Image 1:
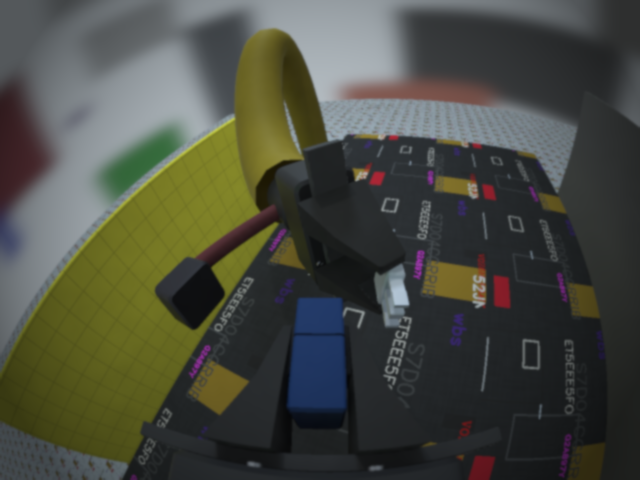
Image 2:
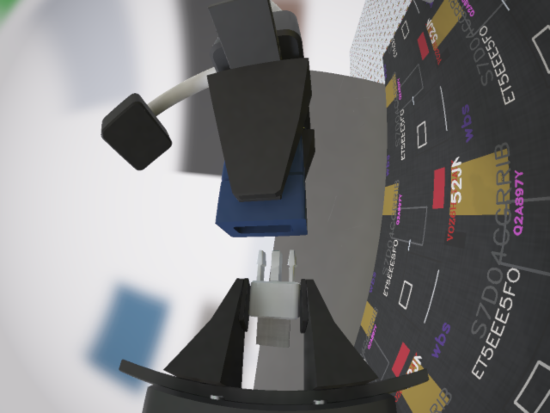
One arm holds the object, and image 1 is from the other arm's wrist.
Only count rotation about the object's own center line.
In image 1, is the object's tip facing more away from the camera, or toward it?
toward

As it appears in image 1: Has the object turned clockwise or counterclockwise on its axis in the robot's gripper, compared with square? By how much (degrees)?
clockwise, 12°

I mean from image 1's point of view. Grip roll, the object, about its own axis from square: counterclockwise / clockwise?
clockwise

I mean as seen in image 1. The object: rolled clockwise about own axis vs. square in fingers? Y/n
yes

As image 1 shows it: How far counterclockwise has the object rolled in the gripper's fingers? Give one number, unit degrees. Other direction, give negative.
-12
